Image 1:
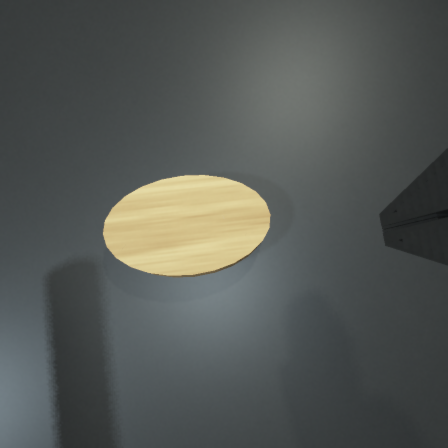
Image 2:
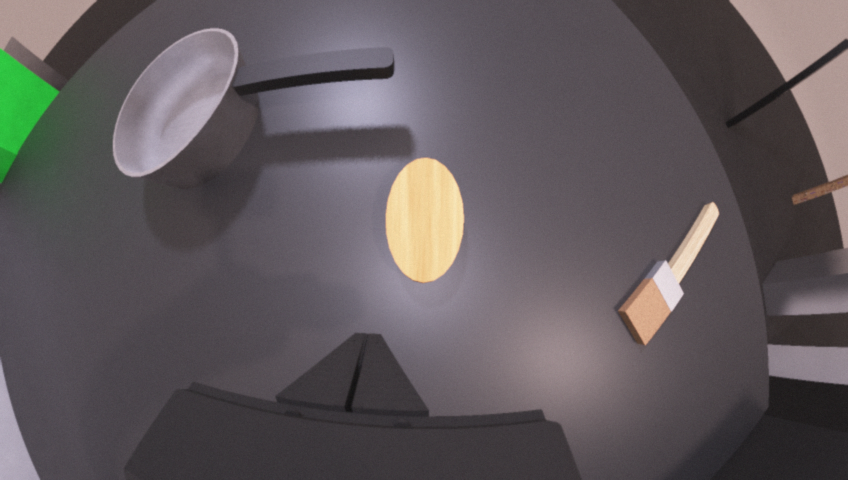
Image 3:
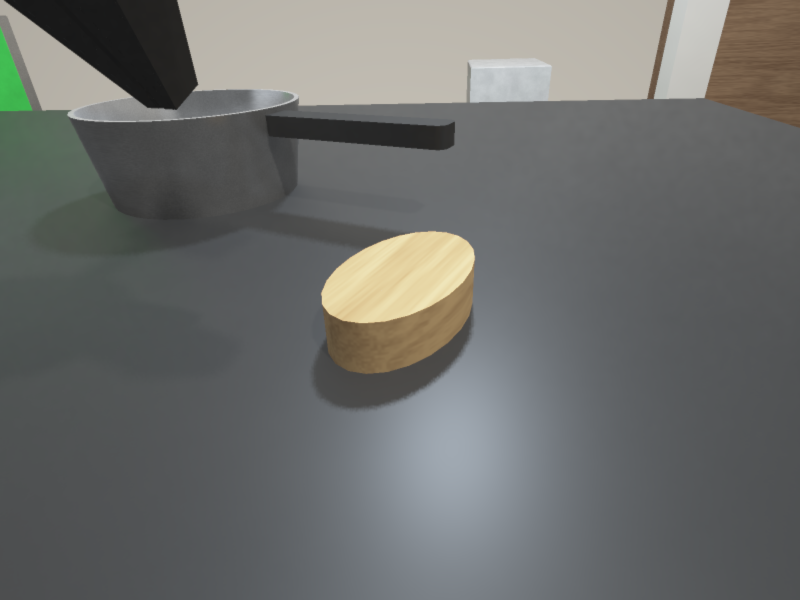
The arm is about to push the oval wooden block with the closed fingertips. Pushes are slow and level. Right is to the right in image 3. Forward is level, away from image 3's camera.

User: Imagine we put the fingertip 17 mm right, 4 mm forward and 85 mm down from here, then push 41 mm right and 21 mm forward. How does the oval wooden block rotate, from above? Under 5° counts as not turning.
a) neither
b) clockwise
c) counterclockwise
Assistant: c
